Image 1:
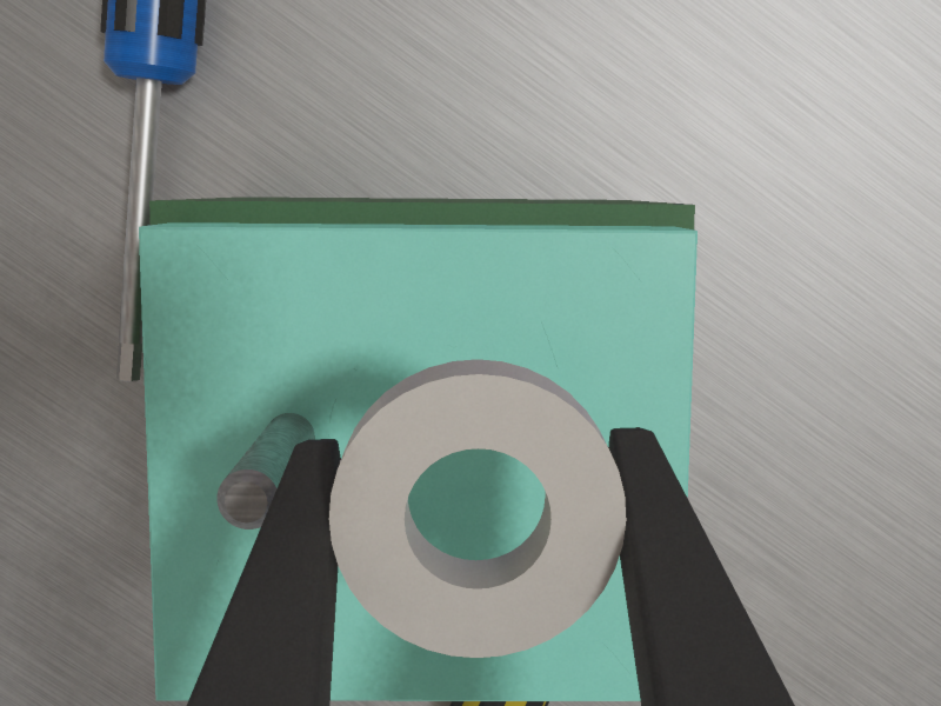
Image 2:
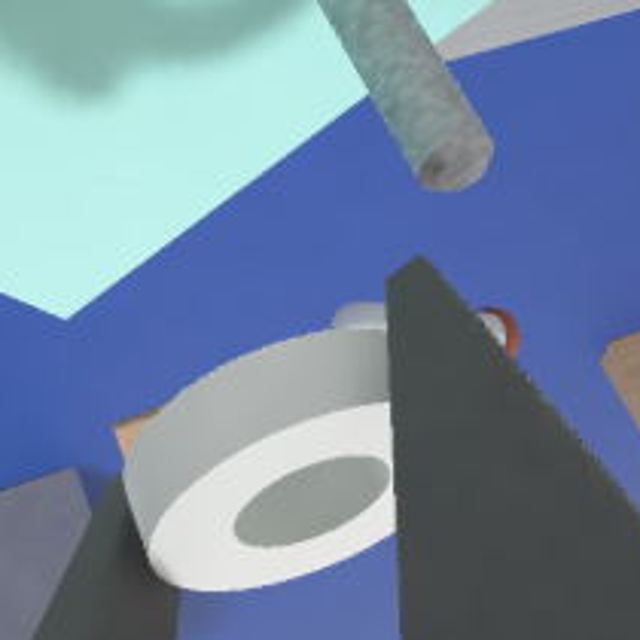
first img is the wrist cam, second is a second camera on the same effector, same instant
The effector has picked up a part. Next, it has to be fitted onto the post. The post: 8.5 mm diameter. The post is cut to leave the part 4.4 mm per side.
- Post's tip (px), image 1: [246, 502]
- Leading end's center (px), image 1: [476, 495]
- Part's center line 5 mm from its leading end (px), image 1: [477, 508]
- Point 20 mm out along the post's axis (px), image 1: [213, 550]
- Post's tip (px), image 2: [462, 172]
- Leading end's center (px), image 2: [282, 429]
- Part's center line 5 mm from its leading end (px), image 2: [299, 469]
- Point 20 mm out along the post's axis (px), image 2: [554, 329]
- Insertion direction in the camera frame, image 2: [-0.39, -0.78, 0.49]
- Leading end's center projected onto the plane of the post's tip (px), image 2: [246, 349]
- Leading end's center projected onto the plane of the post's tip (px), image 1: [475, 473]
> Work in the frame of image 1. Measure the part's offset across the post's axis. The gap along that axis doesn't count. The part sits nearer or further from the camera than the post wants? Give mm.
Nearer, 13.4 mm.
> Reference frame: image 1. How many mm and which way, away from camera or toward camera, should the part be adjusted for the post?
13.4 mm away from the camera.
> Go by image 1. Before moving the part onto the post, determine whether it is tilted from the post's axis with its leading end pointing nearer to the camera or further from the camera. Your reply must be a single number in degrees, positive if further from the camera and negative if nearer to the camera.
-2
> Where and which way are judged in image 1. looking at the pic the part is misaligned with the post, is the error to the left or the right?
to the right
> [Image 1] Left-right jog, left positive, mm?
28.2 mm
